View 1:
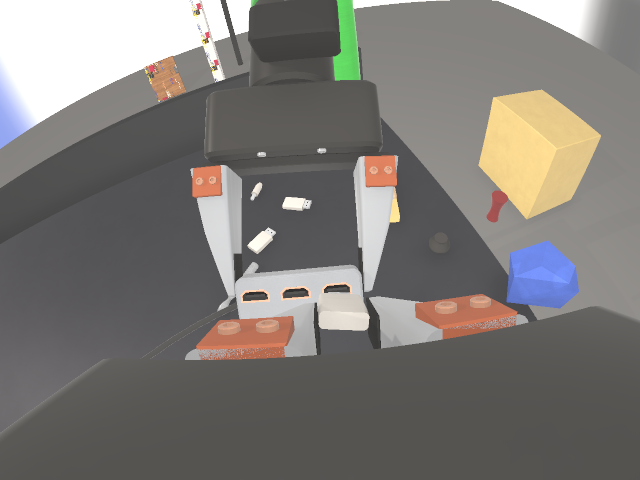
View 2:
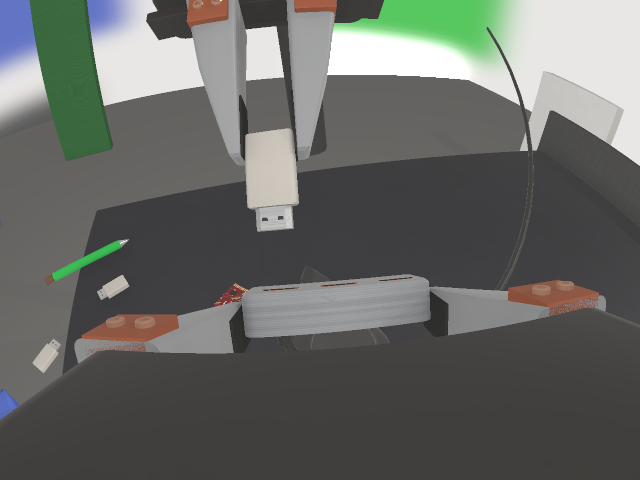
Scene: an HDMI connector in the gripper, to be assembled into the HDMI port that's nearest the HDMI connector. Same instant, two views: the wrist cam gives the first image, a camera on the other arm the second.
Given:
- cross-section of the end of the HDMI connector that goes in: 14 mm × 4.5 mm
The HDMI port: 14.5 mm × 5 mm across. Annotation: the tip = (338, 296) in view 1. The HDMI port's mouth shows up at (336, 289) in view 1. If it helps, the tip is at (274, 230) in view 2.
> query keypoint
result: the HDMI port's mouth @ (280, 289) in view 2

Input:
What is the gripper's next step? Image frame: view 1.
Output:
Twist the HDMI connector 8° counterclockwise, as seen from its rear end. Shift the HDMI connector 1.5 mm down in the image. Then slide it straight in.
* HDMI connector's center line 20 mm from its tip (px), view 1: (341, 307)
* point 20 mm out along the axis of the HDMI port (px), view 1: (338, 298)
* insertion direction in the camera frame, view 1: [0.01, -0.07, 1.00]
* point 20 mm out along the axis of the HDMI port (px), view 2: (276, 237)
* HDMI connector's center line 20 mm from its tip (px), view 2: (271, 178)
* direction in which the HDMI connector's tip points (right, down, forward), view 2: [0.08, 1.00, -0.02]
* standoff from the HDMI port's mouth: 22.9 mm
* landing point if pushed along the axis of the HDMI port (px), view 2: (279, 289)
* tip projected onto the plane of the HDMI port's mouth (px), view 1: (336, 286)
